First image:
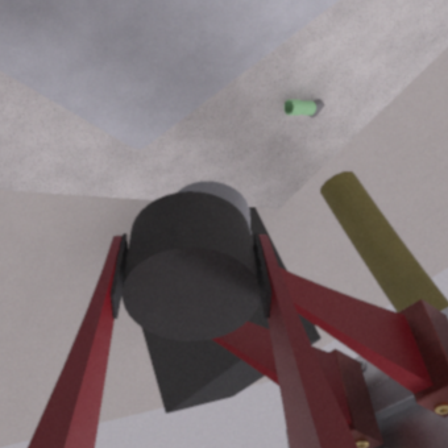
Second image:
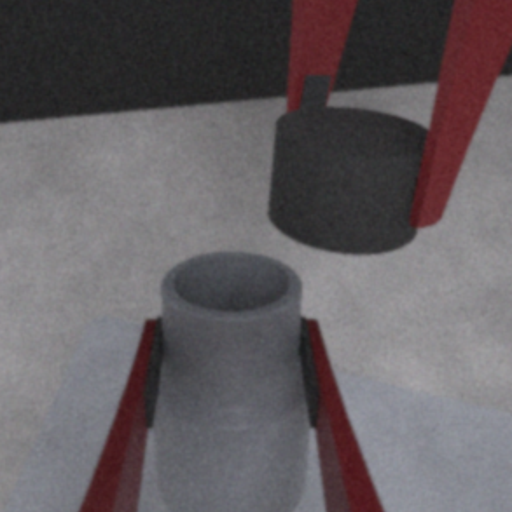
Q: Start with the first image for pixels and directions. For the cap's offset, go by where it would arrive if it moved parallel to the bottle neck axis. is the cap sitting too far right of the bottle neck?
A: no
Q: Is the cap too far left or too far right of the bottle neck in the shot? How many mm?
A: Left, 5 mm
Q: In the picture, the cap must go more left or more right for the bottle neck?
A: More right
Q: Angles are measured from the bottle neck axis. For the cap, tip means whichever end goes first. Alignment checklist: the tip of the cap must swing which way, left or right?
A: right
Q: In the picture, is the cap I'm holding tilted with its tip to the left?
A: Yes
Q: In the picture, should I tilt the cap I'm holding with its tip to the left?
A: No
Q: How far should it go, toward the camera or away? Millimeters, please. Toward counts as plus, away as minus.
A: -33 mm
